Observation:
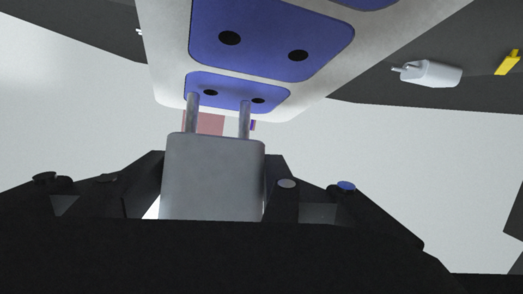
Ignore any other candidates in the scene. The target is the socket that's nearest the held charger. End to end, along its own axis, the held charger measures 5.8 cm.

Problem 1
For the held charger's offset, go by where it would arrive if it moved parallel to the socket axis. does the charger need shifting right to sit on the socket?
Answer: yes

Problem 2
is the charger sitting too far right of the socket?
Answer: no

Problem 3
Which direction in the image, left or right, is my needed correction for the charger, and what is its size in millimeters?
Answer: Right, 5.5 mm

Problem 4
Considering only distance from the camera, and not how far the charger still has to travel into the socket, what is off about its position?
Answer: It is too close to the camera

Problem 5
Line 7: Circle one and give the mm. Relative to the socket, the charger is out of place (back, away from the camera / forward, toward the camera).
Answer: Forward, toward the camera, 3.8 mm

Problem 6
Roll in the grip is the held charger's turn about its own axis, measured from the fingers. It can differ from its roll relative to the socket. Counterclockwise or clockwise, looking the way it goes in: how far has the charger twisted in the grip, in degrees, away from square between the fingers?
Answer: clockwise, 17 degrees

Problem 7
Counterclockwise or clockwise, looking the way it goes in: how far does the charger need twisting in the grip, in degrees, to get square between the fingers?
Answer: counterclockwise, 17 degrees

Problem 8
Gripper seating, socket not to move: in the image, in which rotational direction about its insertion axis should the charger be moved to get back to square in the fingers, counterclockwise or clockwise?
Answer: Counterclockwise
